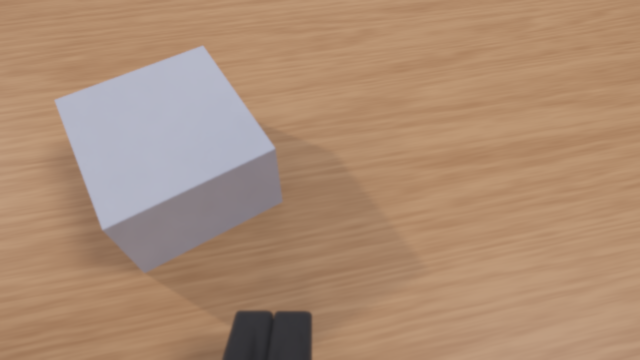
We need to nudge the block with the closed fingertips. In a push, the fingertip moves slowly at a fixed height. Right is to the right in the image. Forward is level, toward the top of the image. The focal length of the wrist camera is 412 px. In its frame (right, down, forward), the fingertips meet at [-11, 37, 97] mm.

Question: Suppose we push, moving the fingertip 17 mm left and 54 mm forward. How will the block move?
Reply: It slides, and turns counterclockwise by about 15° (seen from above).

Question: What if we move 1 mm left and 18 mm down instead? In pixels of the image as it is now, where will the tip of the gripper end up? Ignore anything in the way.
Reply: [276, 352]
